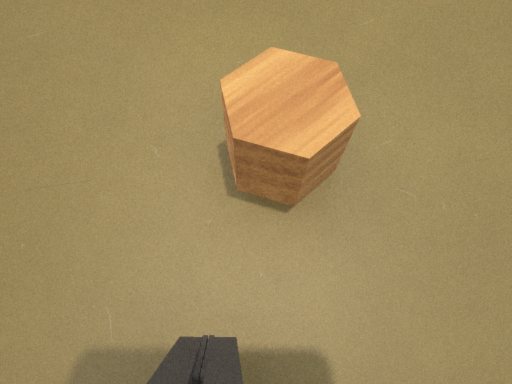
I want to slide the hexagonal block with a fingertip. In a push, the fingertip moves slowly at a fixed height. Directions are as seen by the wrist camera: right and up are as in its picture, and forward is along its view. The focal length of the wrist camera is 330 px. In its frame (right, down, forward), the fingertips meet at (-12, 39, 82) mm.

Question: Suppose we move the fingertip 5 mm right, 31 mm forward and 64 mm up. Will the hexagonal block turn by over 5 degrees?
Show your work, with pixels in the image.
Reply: The push goes from (208, 350) to (236, 120).
In the image, it goes mostly up.
The center of mass is at (283, 130).
The push's line passes left of the center of mass.
Pushing up, left of the center of mass, turns it clockwise.
Answer: Yes
